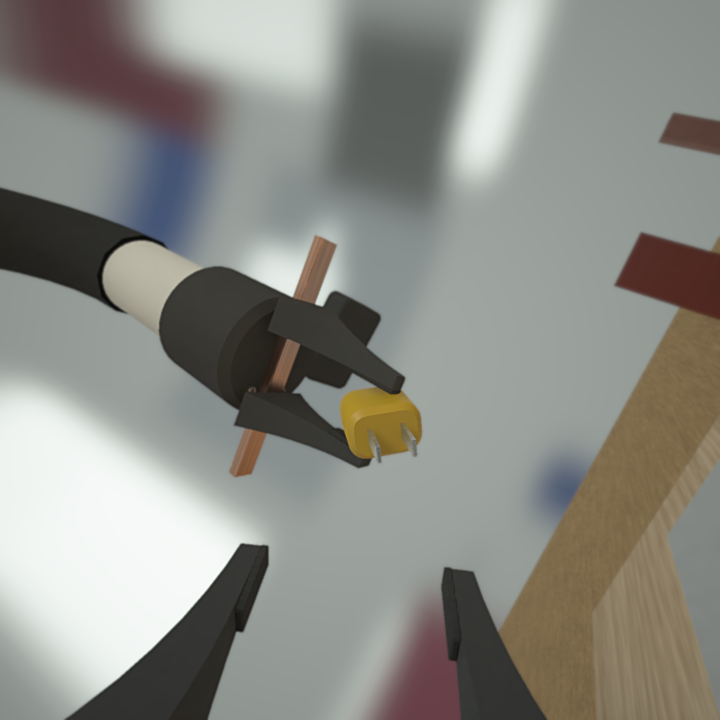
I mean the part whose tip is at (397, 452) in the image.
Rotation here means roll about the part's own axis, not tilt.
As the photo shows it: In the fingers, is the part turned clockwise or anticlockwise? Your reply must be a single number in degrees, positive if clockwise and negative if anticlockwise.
-28.3
